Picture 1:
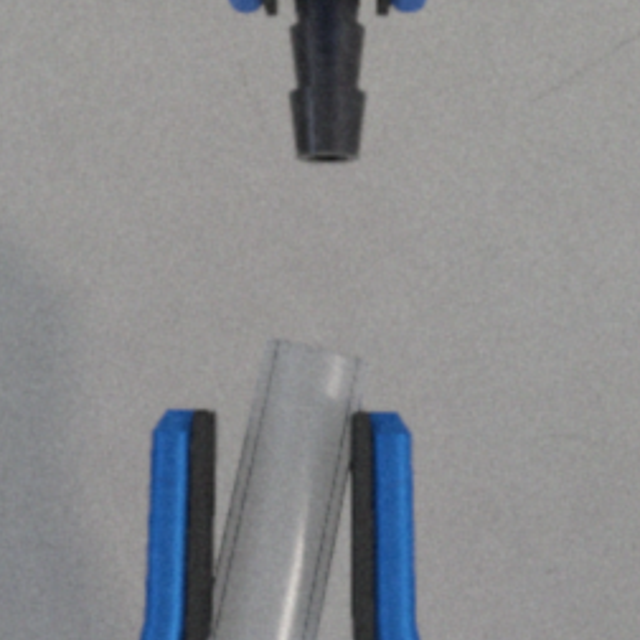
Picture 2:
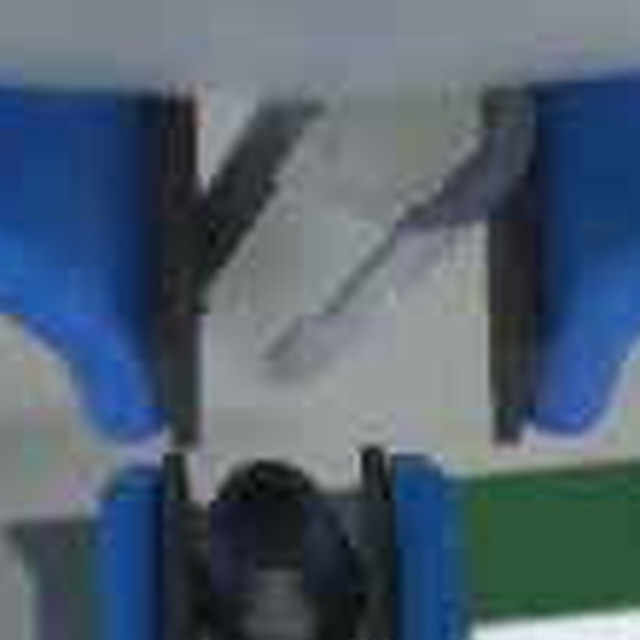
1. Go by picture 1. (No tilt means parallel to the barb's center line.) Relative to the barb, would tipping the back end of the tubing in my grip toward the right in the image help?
Yes

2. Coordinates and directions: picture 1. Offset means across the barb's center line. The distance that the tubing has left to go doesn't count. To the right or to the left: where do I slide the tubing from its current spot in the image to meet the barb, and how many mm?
To the right, 1.0 mm

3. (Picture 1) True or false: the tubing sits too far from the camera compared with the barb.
True

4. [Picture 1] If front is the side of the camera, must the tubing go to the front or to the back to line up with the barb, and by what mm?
To the front, 8.9 mm.
